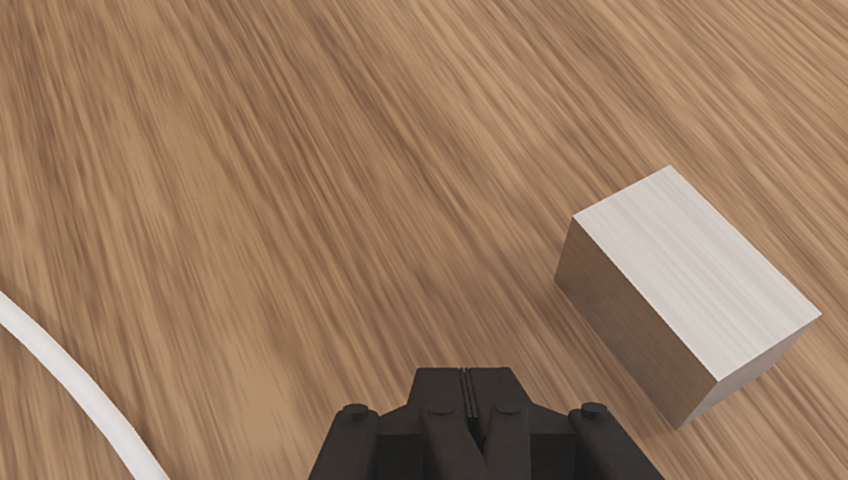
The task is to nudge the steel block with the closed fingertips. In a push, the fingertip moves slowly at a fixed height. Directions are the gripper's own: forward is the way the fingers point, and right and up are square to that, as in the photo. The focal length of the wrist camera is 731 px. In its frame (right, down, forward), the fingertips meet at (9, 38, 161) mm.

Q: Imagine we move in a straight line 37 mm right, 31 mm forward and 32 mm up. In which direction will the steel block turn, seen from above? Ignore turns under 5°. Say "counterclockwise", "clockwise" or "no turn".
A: clockwise

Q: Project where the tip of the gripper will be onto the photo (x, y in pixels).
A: (602, 242)

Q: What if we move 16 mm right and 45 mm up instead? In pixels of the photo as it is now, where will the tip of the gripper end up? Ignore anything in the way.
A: (540, 208)

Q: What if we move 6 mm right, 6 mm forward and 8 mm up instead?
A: (490, 366)
